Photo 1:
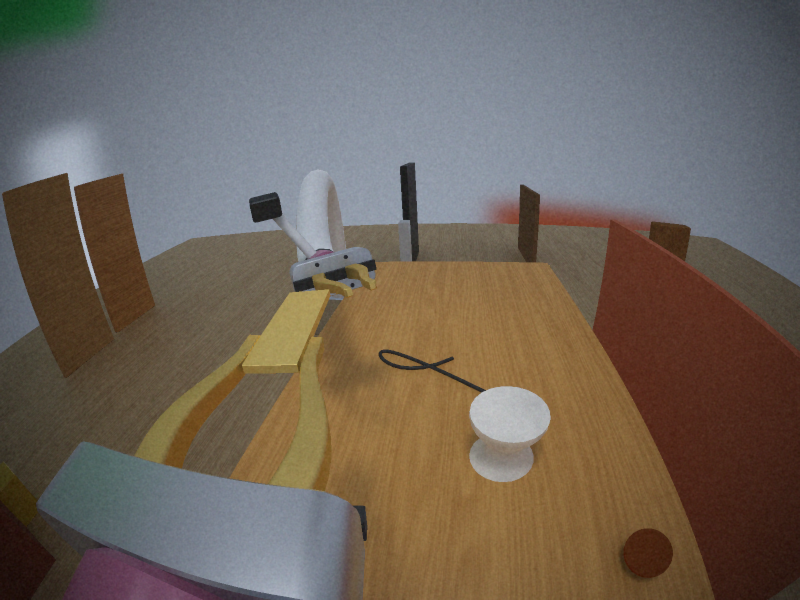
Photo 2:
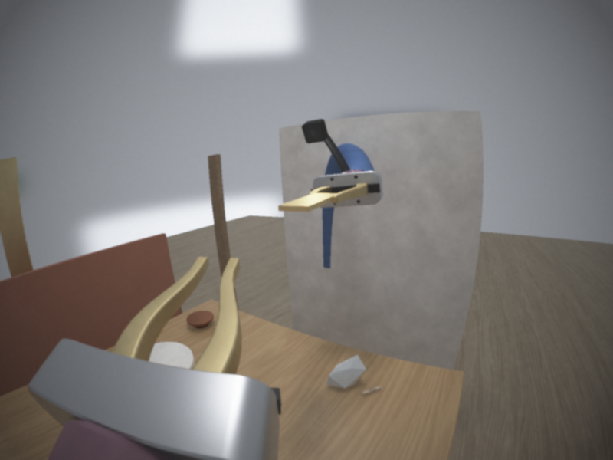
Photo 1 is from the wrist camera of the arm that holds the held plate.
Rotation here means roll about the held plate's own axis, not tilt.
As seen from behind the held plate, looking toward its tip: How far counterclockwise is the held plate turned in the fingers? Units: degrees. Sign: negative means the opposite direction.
5.0

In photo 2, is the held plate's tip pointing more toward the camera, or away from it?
Toward

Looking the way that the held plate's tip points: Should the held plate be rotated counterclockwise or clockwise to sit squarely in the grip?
Clockwise

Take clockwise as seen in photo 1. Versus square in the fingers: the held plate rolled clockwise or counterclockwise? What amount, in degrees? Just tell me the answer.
Counterclockwise, 5.0°
